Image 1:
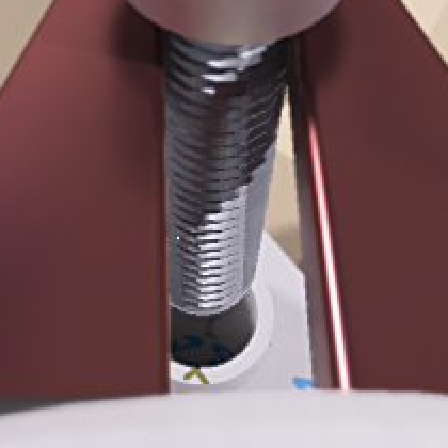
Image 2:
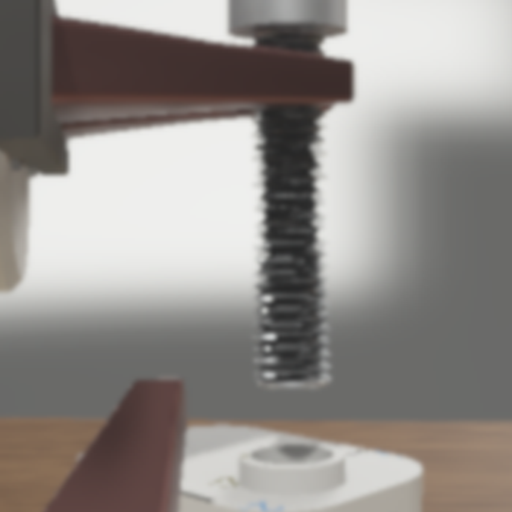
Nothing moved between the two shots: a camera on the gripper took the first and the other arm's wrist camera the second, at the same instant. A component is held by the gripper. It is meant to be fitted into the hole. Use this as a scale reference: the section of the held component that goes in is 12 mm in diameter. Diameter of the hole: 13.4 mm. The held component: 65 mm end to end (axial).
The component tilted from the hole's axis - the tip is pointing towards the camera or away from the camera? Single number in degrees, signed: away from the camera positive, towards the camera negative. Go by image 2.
0
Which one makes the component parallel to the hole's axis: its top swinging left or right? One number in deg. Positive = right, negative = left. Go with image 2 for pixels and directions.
0
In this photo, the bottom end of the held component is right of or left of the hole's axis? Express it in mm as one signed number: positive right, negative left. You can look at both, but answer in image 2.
0.3
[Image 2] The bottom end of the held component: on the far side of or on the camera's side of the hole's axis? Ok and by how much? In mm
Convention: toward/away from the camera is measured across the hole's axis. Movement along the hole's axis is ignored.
Far side, 0.3 mm
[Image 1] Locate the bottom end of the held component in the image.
(201, 264)
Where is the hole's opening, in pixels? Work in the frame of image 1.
(199, 311)
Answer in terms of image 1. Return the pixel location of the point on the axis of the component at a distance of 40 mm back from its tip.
(220, 50)
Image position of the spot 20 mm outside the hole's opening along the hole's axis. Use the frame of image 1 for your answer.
(207, 229)
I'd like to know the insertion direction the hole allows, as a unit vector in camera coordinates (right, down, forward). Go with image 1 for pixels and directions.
[0.00, 0.64, 0.77]
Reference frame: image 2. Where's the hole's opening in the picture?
(291, 454)
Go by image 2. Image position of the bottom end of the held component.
(292, 382)
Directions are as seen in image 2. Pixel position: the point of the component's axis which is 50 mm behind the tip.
(287, 57)
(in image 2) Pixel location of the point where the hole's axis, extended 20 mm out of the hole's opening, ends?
(290, 327)
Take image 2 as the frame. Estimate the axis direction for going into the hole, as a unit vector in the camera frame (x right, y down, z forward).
[0.01, 0.98, 0.20]
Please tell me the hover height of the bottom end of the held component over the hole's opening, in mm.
11.3 mm
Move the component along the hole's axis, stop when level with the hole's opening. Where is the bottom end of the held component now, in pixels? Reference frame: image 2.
(293, 454)
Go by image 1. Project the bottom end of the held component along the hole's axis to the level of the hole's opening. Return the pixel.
(197, 308)
